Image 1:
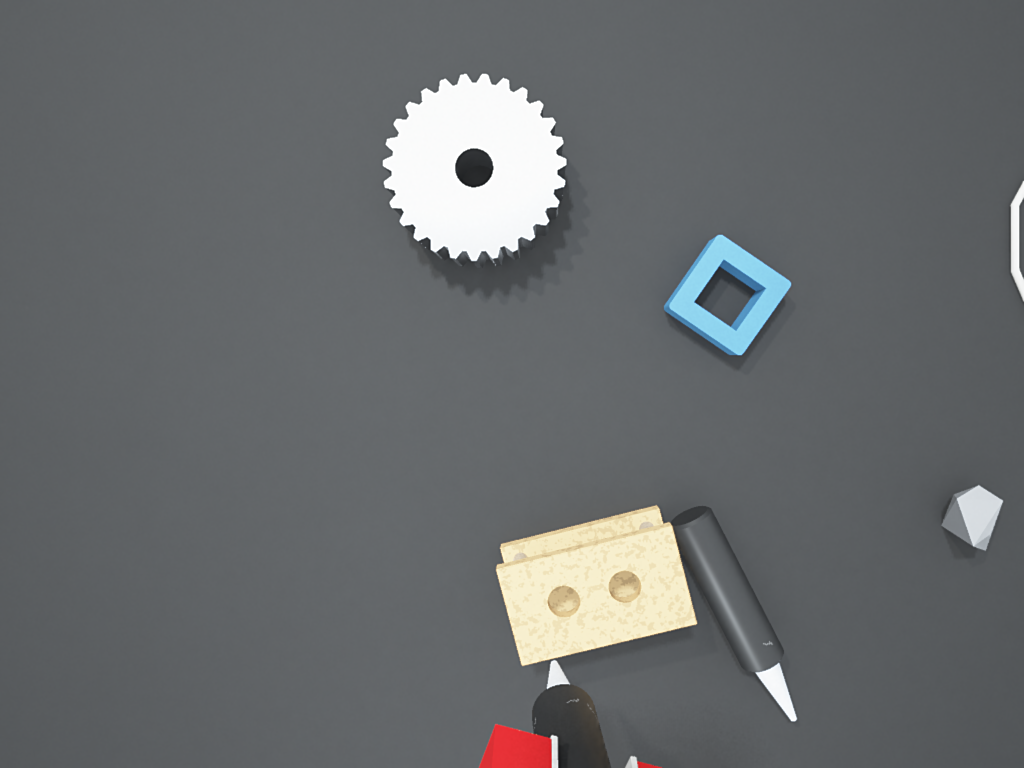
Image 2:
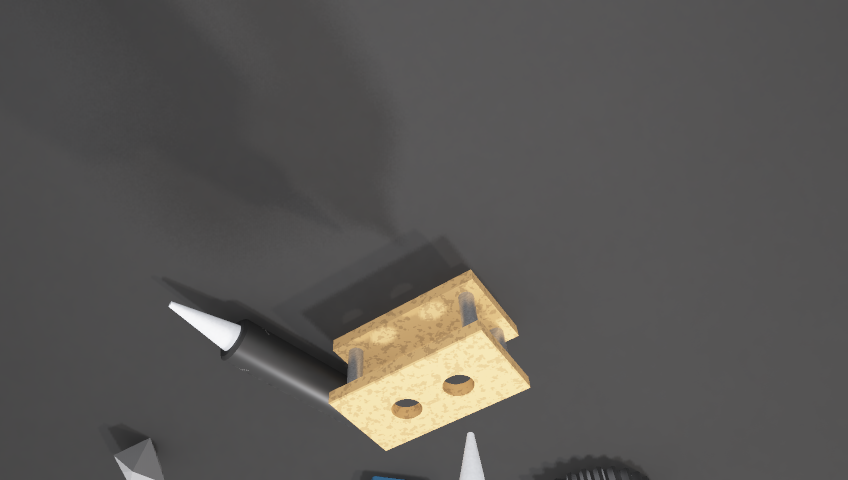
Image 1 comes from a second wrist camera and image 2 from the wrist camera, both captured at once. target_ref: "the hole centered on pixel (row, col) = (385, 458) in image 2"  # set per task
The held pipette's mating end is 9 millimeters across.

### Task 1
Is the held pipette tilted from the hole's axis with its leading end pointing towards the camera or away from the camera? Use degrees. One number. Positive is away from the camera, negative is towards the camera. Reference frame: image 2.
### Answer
1
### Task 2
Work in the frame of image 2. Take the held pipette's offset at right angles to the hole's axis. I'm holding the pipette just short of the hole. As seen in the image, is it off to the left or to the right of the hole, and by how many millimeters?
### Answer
To the right, 2 mm
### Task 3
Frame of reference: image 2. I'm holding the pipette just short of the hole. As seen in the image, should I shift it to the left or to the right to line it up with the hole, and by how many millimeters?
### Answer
To the left, 2 mm
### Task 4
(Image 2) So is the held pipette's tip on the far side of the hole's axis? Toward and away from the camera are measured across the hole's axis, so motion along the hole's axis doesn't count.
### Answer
No
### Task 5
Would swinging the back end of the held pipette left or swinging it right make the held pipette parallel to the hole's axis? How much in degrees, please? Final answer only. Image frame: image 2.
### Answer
Right, 5 degrees
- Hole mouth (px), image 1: x=563, y=601
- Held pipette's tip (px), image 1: x=554, y=663
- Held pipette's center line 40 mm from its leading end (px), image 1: x=572, y=762
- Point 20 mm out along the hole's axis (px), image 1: x=566, y=629
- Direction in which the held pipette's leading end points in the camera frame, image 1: [-0.03, -0.09, 1.00]
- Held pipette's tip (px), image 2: x=470, y=434
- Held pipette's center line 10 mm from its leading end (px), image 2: x=471, y=467
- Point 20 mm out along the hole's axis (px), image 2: x=465, y=443
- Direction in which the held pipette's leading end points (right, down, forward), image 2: [0.04, -0.60, 0.80]
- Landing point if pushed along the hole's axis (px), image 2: x=461, y=366
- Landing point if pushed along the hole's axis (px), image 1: x=552, y=627
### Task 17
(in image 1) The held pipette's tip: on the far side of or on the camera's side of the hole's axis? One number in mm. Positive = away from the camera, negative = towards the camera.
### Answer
8
